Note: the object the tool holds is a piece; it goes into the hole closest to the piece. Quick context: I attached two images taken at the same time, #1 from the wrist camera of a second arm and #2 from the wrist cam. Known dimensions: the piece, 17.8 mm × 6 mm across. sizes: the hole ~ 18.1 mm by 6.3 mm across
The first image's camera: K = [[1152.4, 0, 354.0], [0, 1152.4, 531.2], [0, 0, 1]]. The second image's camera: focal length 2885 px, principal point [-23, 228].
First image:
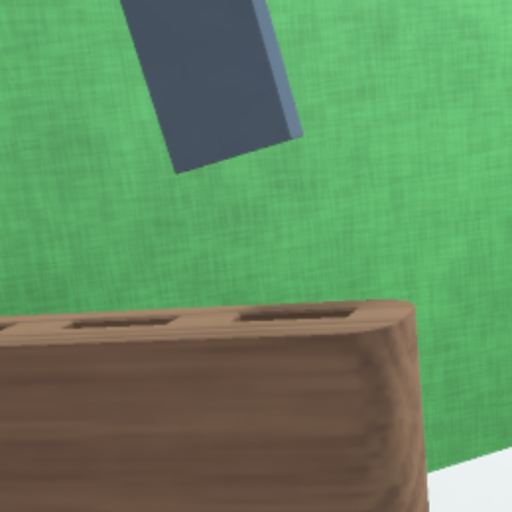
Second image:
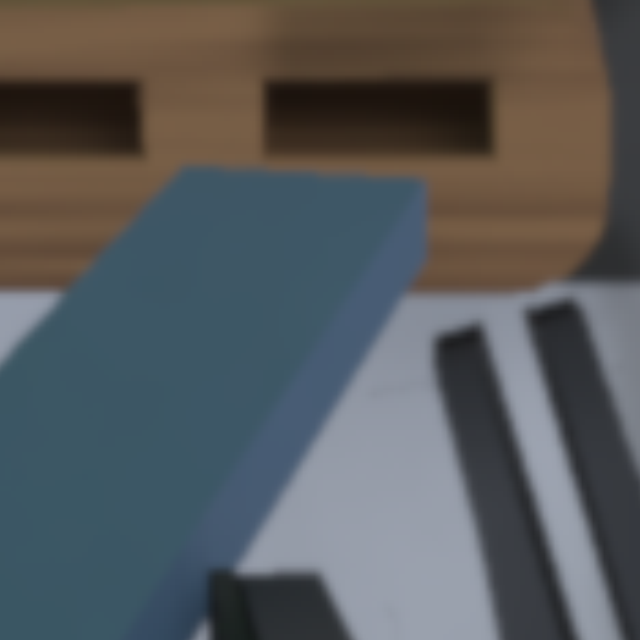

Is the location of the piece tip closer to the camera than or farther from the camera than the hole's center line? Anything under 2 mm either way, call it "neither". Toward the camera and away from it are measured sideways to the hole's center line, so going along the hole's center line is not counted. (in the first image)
neither
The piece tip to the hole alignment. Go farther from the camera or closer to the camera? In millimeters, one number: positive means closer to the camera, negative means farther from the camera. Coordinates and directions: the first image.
+1.1
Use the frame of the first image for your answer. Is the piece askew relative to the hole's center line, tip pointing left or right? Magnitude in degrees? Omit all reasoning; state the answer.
10° right
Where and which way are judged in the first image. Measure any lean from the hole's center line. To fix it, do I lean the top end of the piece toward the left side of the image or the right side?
Right side
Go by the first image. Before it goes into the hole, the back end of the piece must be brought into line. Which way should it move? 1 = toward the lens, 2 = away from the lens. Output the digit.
1
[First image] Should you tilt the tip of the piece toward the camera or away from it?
away
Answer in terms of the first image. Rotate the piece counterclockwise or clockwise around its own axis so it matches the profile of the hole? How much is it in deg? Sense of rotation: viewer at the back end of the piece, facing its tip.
0°
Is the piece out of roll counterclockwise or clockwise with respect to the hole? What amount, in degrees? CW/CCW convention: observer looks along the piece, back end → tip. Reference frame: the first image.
0°
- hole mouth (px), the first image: [290, 314]
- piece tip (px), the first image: [239, 155]
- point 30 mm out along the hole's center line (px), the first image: [266, 95]
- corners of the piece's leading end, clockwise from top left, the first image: [175, 174], [291, 139], [304, 136], [191, 170]
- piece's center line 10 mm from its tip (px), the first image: [217, 81]
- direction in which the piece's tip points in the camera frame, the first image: [0.27, 0.91, 0.32]
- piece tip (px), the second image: [304, 210]
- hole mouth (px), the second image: [376, 119]
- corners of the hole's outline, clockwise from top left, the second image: [261, 81], [493, 80], [492, 158], [262, 158]
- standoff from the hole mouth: 22.6 mm
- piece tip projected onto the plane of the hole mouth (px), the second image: [316, 126]
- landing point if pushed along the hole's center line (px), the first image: [259, 316]
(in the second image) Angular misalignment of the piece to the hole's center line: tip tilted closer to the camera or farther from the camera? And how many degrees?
2° closer
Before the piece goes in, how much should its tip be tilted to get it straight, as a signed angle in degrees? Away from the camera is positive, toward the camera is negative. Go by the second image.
+2°
